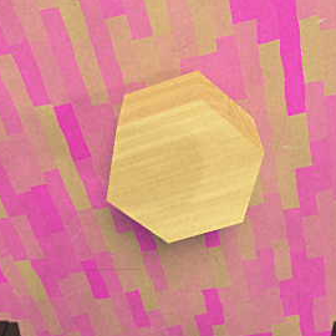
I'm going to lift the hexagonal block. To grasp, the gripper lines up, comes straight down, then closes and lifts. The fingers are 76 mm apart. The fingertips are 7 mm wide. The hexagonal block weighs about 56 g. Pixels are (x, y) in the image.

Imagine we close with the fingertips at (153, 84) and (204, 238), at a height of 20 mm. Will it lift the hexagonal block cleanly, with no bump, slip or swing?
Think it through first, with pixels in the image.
Way in: clear.
The fingers overlap it by 13 mm from their tips.
Width at the pads: 56 mm
Once gripped, the pads press on it head-on.
Weight: about 56 g
Center of mass: (182, 157), 2 mm horizontally from the middle of where it's gripped
The pads can hold that.
Answer: Yes
